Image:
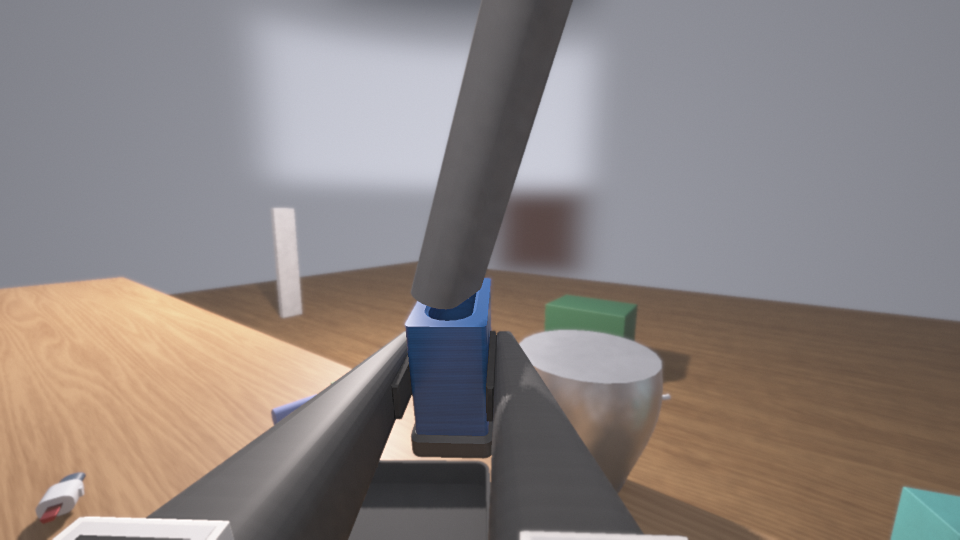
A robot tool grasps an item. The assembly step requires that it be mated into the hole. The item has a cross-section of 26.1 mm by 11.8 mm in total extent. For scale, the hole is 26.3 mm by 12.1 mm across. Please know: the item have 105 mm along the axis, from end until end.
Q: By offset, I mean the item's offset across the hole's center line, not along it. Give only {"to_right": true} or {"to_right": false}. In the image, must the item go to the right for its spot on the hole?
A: {"to_right": true}
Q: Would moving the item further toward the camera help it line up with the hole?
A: No
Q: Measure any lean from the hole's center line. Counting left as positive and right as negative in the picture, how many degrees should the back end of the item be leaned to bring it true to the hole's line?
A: 17°
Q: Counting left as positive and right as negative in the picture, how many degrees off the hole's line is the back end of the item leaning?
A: -17°
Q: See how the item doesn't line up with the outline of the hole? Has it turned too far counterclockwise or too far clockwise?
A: clockwise
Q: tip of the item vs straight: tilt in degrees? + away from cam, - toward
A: +3°
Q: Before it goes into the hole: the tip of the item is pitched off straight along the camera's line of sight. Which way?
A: Away from the lens
